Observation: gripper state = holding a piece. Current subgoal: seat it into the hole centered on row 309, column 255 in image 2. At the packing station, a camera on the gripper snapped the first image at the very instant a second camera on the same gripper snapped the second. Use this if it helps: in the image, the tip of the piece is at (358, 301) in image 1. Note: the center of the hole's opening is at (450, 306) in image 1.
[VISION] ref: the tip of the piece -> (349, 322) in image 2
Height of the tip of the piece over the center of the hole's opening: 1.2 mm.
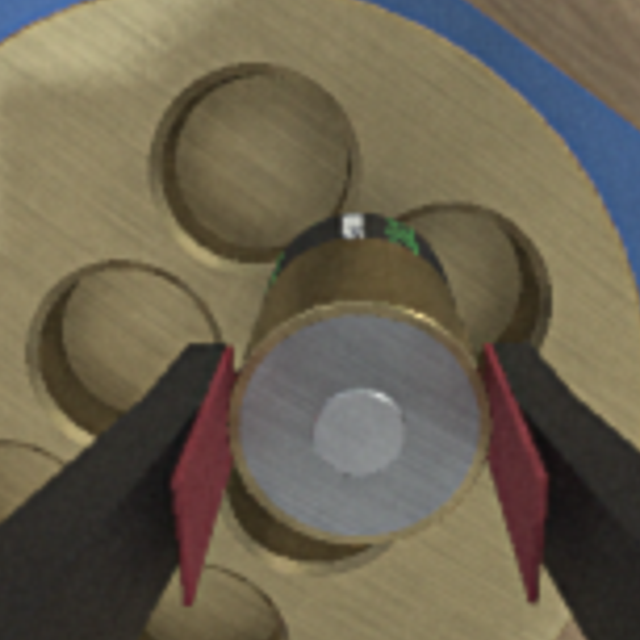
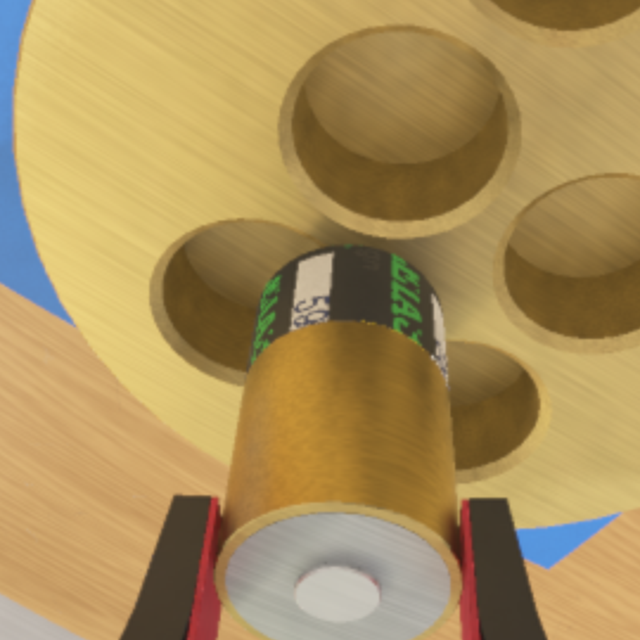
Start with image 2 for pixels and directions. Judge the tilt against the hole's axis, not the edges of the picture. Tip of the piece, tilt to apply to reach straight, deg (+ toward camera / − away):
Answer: 4°
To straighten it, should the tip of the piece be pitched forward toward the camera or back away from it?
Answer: The tip should be pitched forward toward the camera.
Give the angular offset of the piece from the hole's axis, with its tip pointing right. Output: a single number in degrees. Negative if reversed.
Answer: -1
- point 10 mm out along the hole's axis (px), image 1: (457, 318)
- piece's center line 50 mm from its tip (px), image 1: (359, 399)
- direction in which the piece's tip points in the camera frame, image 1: [-0.01, -0.18, 0.98]
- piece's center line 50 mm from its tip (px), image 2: (340, 529)
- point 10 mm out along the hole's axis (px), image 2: (247, 345)
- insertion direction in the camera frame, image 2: [0.04, -0.49, 0.87]
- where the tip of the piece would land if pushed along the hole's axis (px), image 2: (350, 318)
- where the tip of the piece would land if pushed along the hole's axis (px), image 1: (358, 299)
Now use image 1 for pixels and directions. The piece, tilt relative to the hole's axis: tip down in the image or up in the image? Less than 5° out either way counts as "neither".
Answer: neither
